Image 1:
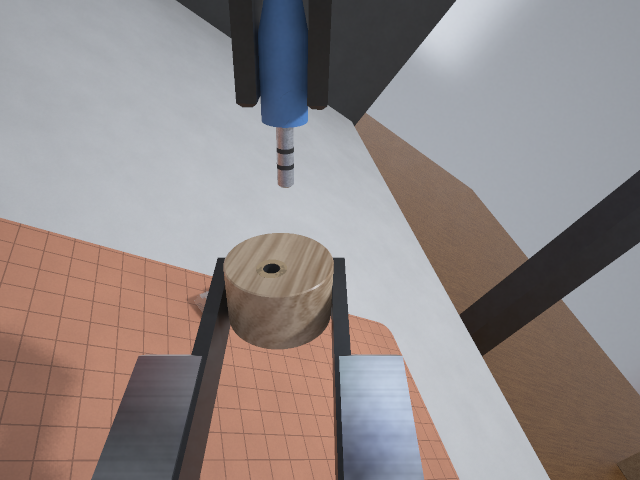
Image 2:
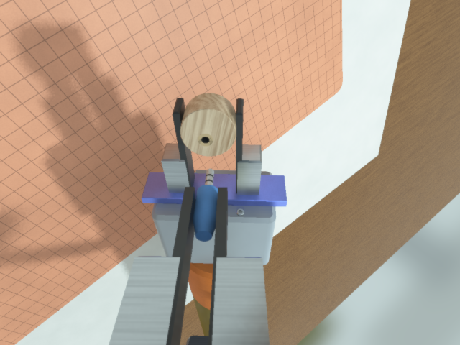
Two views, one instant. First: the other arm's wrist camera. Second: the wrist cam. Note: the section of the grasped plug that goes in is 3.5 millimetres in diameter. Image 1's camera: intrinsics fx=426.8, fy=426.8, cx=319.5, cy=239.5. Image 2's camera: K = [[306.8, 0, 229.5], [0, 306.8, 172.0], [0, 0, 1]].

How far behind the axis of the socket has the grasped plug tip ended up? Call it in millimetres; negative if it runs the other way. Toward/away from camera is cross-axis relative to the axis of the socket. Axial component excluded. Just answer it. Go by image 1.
-1.5

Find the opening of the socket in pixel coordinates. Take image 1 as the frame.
(271, 268)

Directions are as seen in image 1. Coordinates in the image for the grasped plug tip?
(285, 185)

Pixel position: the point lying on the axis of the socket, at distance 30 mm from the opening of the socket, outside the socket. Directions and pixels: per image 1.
(267, 151)

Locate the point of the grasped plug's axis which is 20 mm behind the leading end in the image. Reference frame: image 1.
(284, 88)

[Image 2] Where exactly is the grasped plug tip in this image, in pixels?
(210, 170)

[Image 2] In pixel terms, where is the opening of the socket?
(205, 139)

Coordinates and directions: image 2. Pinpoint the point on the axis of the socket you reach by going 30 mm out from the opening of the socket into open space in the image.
(200, 179)

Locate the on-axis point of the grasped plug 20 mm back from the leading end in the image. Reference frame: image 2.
(207, 203)

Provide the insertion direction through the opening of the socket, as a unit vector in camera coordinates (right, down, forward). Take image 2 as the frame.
[0.01, -0.64, 0.77]

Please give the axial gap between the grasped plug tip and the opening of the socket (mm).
22.9

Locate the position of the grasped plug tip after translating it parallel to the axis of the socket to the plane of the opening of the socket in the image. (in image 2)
(213, 141)

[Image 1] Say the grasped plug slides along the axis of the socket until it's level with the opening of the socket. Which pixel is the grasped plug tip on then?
(286, 271)
